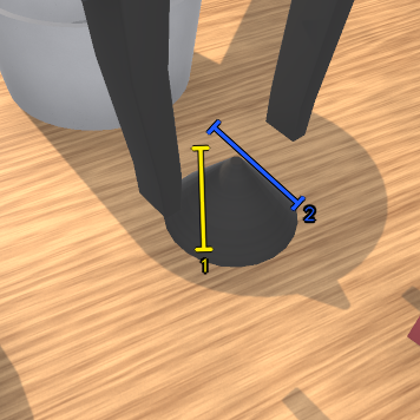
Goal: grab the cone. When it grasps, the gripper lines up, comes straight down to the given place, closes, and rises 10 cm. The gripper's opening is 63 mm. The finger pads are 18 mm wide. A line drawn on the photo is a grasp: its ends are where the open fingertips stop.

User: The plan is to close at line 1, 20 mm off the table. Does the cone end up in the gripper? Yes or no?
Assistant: No
